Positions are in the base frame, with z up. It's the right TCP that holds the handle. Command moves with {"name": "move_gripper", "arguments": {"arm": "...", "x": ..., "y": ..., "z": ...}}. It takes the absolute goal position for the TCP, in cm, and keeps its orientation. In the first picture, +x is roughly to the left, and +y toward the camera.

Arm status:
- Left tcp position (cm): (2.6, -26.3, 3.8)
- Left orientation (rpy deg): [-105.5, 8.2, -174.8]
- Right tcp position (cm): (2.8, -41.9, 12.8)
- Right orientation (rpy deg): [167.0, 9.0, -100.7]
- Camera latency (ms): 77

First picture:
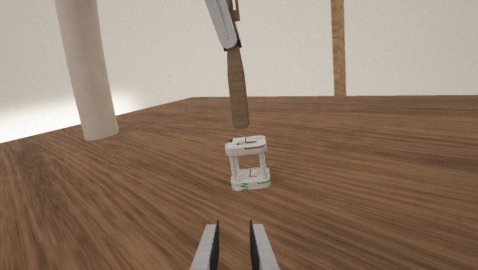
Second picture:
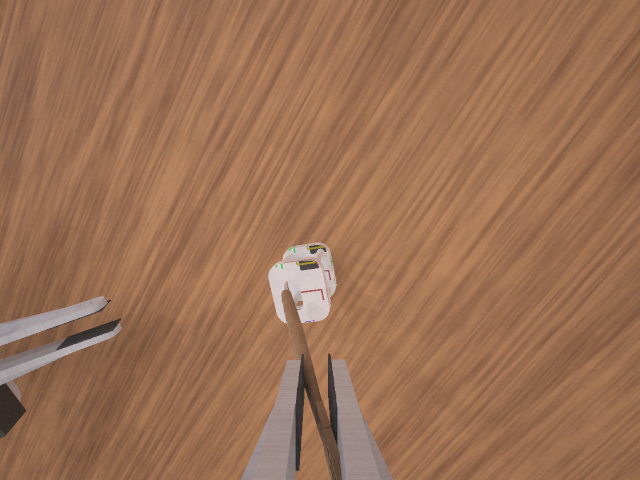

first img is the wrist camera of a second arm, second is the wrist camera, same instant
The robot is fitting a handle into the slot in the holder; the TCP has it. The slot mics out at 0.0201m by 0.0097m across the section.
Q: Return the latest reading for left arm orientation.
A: [-105.5, 8.2, -174.8]
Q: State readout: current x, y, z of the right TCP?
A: (2.8, -41.9, 12.8)
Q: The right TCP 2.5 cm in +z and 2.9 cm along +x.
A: {"name": "move_gripper", "arguments": {"arm": "right", "x": 5.7, "y": -41.9, "z": 15.3}}
